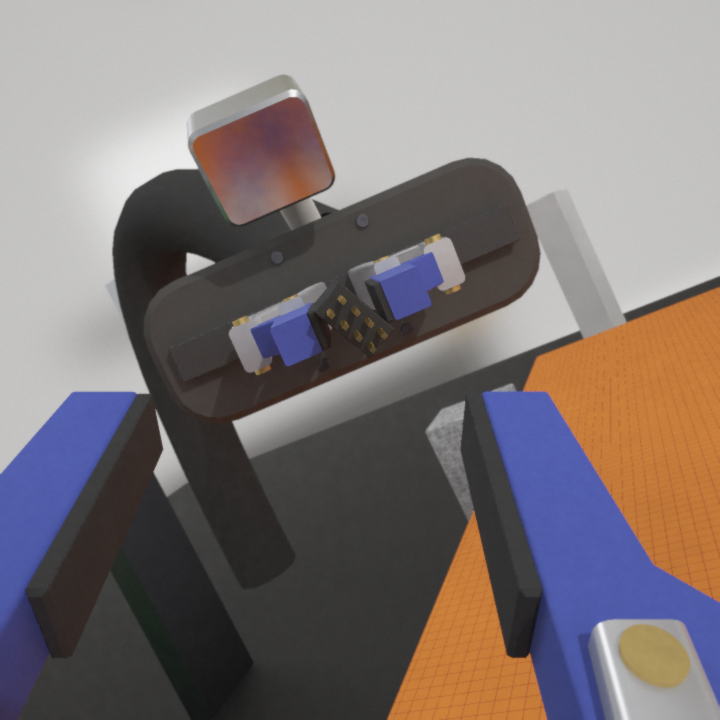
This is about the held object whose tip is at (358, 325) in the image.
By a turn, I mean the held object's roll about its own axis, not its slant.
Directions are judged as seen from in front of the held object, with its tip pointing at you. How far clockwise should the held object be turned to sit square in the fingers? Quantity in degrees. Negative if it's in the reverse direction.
27
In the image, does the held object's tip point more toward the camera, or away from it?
toward
